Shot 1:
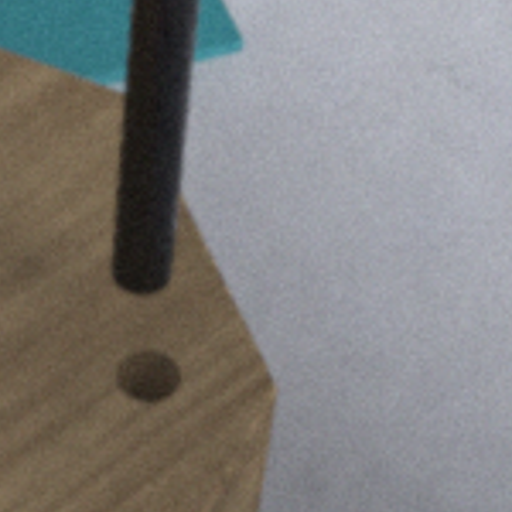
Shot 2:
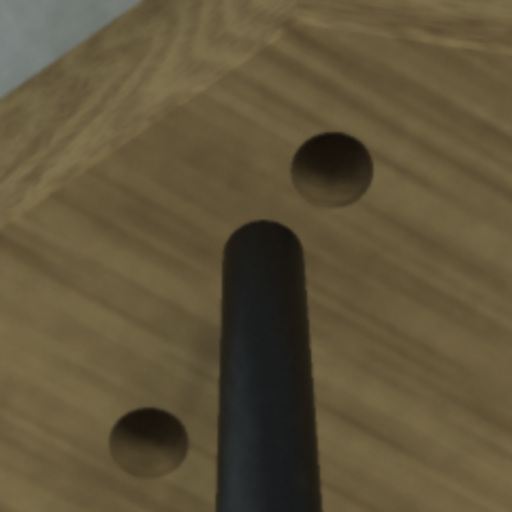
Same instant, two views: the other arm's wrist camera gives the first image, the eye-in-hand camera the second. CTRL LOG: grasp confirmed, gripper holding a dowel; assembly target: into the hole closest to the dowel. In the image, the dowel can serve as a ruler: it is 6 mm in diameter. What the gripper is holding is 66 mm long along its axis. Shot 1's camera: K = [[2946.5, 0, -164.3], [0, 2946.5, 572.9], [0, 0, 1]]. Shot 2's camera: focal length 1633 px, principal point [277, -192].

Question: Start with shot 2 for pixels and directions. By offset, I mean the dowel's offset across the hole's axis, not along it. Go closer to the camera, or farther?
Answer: Closer.

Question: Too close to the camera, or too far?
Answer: Too far.

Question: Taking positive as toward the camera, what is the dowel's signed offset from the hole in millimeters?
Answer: -2.3 mm

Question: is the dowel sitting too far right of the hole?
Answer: no

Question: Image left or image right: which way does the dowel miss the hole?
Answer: Image left
